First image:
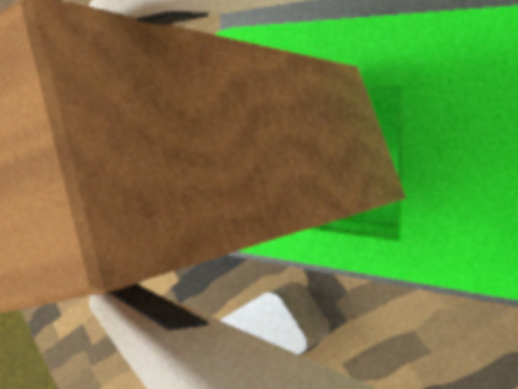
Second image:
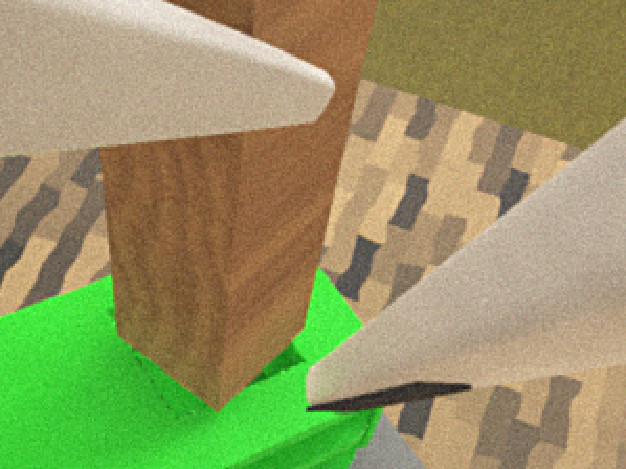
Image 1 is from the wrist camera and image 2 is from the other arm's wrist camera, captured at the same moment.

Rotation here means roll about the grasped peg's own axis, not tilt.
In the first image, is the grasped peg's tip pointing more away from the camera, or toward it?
Away
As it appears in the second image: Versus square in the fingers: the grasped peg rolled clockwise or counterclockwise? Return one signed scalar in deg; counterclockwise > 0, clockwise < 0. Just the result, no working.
19
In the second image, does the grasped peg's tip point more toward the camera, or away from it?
Away
